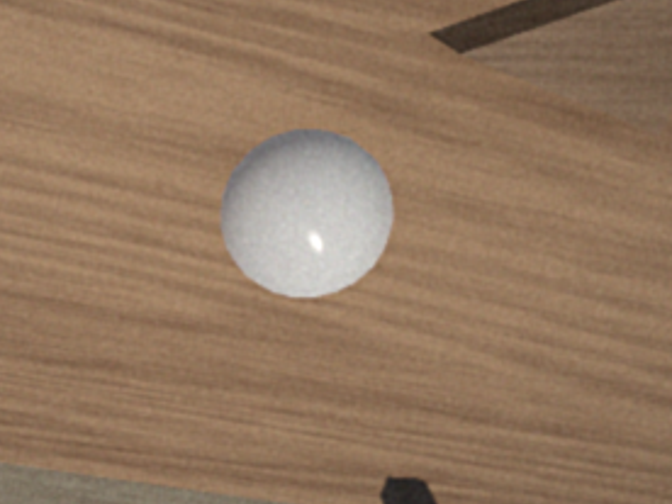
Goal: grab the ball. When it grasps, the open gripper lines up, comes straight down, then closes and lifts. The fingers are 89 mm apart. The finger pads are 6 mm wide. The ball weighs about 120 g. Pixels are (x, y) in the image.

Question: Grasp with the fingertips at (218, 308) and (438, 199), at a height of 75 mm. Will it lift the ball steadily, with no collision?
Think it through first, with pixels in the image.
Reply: Way in: clear.
Between the pads: nothing. They close 3 mm short of it.
Answer: No.
